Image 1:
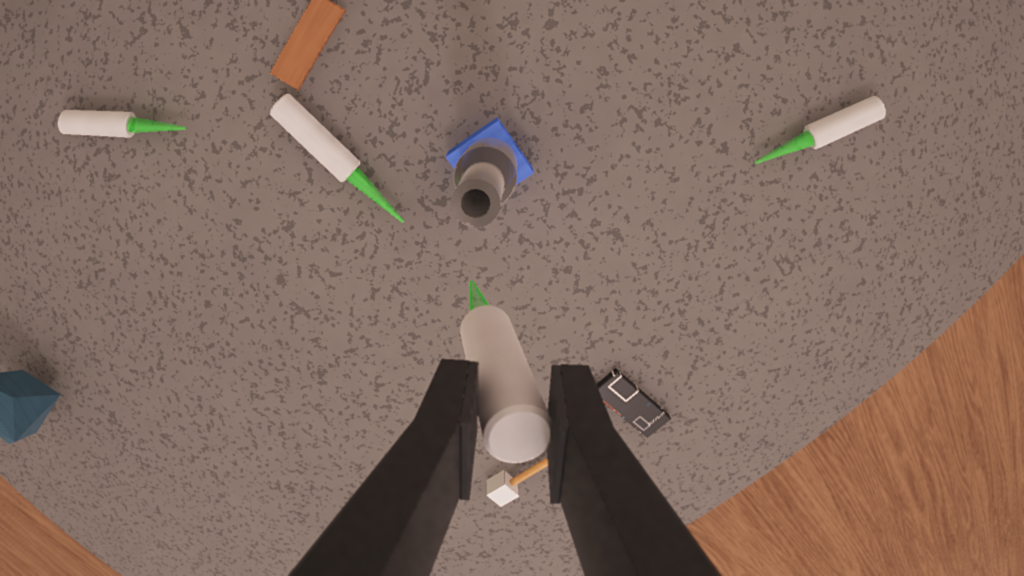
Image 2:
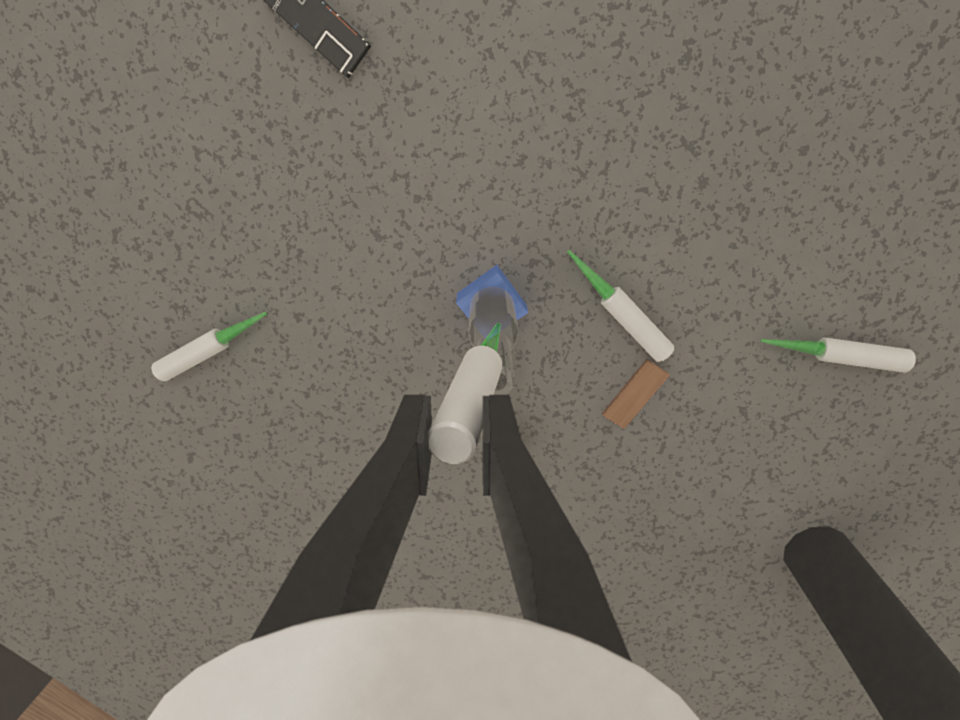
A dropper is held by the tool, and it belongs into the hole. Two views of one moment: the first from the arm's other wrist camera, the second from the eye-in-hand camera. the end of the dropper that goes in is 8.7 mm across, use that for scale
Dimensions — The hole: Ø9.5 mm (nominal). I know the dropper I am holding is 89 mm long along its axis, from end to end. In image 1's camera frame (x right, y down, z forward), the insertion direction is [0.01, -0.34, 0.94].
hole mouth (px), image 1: (475, 203)
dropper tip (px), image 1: (471, 282)
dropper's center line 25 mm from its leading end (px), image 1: (480, 311)
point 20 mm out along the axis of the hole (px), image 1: (470, 217)
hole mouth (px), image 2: (496, 381)
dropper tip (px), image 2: (498, 324)
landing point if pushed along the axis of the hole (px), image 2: (498, 324)
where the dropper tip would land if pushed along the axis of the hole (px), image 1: (471, 282)
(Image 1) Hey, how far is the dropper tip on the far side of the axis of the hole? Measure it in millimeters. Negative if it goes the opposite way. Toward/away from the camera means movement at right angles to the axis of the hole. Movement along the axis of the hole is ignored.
26.5
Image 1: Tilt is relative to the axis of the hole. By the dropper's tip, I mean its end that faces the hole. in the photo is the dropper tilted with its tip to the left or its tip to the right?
left
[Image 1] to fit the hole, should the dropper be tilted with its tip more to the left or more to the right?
right
